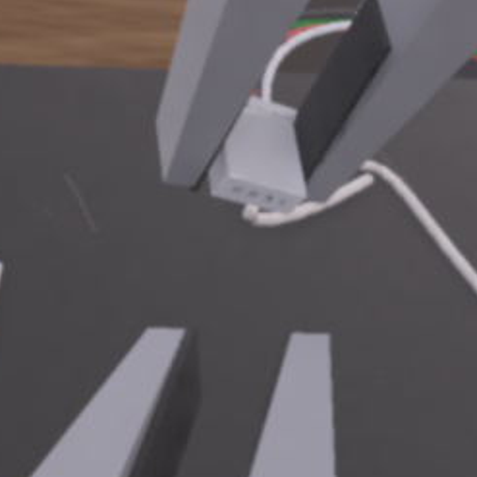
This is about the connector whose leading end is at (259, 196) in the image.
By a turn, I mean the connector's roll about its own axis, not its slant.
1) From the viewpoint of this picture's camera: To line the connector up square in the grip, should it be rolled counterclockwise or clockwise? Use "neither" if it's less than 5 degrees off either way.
counterclockwise
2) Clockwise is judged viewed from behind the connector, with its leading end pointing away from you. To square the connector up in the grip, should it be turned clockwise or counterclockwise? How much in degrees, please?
9.4 degrees clockwise
